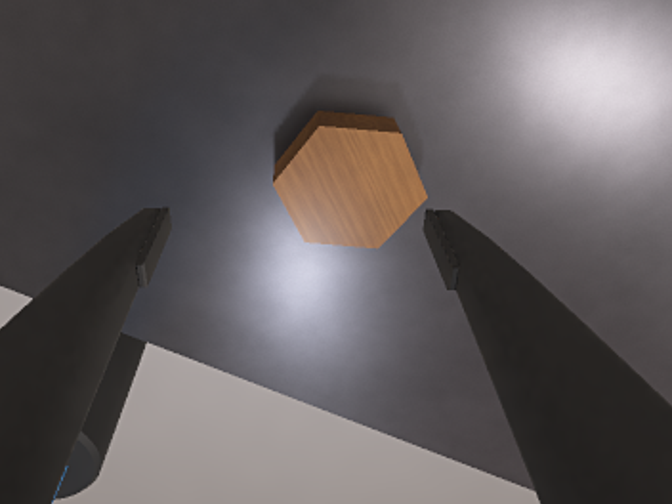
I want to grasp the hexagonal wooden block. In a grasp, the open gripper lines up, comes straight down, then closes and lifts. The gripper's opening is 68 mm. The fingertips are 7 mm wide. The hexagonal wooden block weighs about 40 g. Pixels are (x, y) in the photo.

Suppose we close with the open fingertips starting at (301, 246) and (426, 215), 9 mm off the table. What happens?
It slips out as the fingers close.
